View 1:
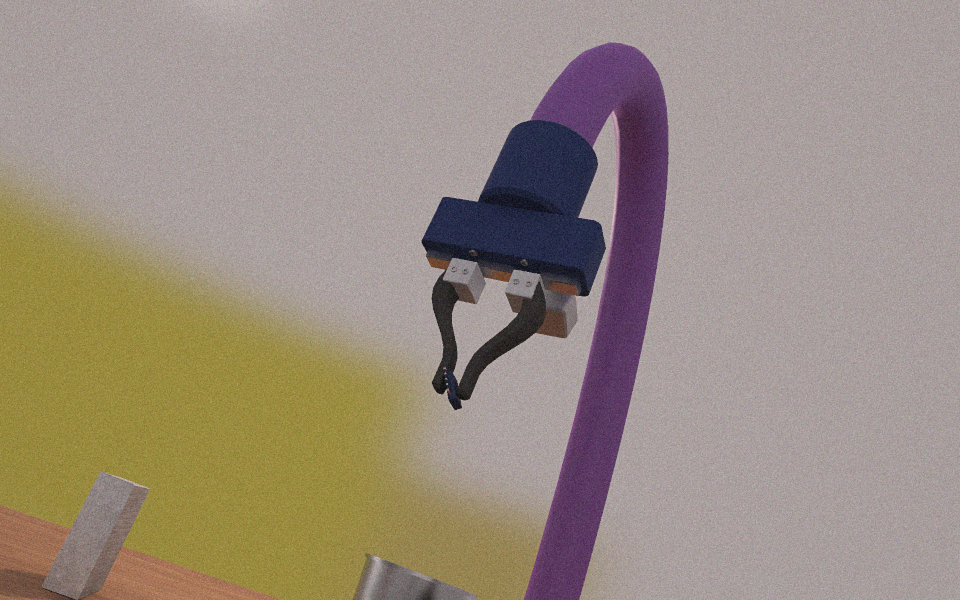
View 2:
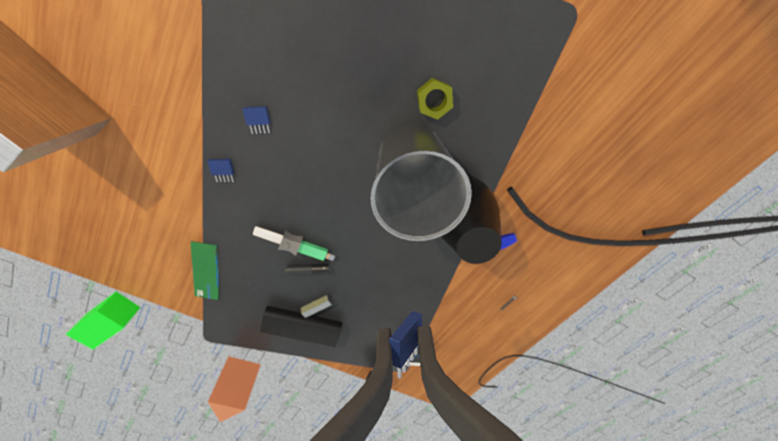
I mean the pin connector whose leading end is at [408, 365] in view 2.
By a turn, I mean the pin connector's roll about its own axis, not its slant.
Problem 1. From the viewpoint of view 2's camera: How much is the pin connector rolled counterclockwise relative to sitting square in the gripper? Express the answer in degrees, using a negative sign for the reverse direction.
-32
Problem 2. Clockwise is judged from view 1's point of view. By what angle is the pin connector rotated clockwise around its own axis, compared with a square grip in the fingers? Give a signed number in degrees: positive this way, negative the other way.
-32
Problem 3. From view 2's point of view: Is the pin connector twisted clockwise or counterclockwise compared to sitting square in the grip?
Clockwise
